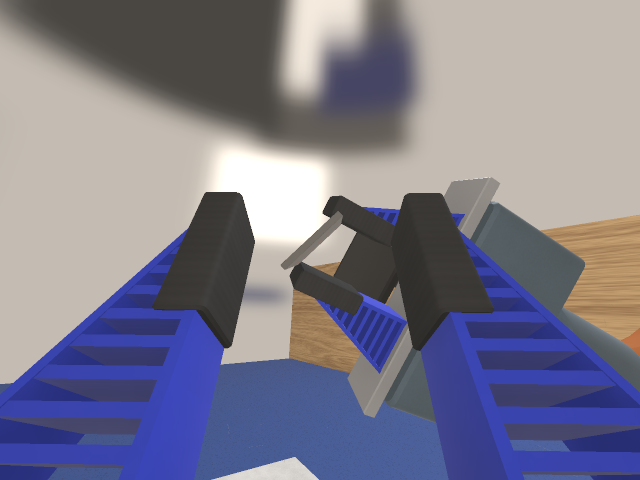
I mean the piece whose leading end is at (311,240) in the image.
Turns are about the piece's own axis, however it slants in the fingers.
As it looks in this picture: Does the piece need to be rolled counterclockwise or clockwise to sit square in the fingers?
counterclockwise
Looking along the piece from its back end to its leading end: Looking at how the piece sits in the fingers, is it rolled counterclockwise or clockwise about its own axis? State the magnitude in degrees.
counterclockwise, 20°
